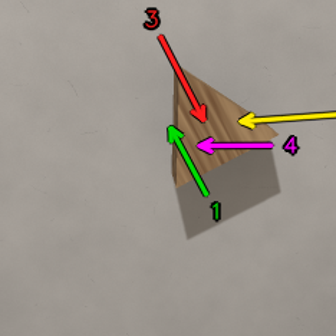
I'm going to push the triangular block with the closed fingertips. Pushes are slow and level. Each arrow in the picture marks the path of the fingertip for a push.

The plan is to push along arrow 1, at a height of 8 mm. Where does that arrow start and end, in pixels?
From [206, 194] to [170, 128]

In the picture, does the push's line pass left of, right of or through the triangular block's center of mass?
Left of it

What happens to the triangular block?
It slides, and turns clockwise by about 50° (seen from above).
